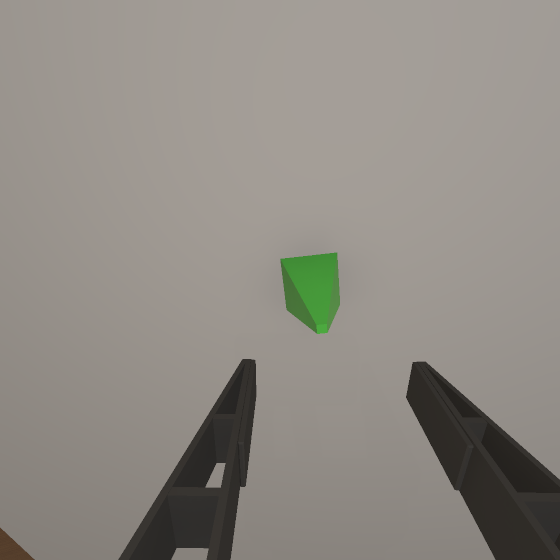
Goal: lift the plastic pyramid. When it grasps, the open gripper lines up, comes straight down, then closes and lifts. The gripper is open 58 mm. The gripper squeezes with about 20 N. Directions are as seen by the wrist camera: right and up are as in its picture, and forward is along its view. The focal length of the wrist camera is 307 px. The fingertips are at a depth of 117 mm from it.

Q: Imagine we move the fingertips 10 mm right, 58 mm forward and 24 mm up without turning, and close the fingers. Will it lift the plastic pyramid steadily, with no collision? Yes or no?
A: Yes
